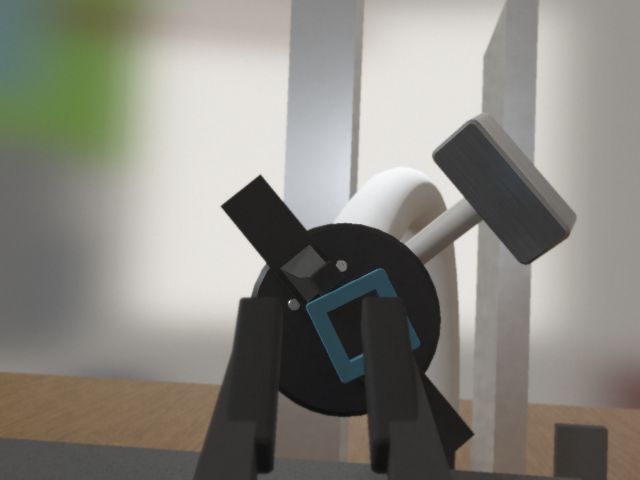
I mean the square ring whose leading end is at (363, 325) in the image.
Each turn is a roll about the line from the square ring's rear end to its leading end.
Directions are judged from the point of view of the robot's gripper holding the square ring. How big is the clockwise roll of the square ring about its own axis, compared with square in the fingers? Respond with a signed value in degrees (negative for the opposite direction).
-13
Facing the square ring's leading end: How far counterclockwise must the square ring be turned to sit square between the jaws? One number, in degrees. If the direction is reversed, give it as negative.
13
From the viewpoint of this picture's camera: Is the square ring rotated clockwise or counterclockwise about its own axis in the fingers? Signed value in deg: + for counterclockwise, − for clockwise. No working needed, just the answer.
-13
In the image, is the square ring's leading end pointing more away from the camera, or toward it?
toward
